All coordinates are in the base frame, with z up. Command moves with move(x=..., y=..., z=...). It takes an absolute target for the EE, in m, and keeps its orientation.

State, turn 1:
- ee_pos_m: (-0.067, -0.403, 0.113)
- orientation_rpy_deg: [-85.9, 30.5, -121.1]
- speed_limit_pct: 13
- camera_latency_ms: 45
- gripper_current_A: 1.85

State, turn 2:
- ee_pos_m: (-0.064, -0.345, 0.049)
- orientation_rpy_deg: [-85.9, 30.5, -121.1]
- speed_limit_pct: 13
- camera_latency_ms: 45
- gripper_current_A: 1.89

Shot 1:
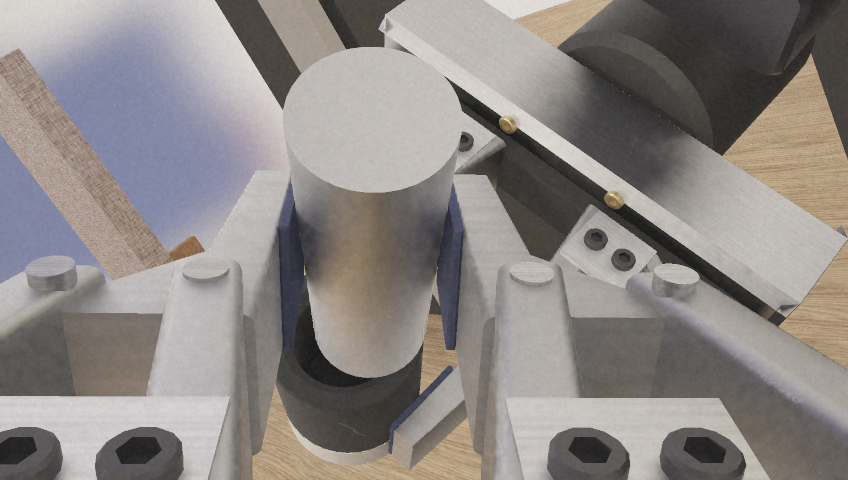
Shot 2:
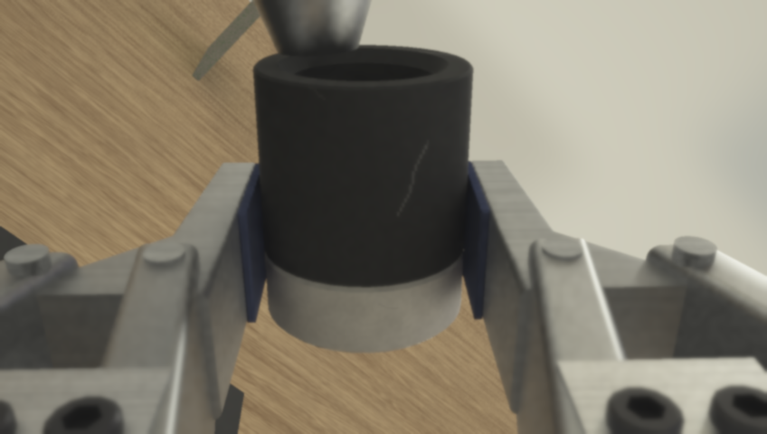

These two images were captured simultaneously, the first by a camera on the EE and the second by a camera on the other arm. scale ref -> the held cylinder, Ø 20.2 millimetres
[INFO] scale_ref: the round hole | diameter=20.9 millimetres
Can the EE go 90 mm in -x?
move(x=-0.154, y=-0.345, z=0.049)
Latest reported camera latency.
45 ms
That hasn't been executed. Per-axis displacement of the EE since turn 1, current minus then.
(0.003, 0.058, -0.064)
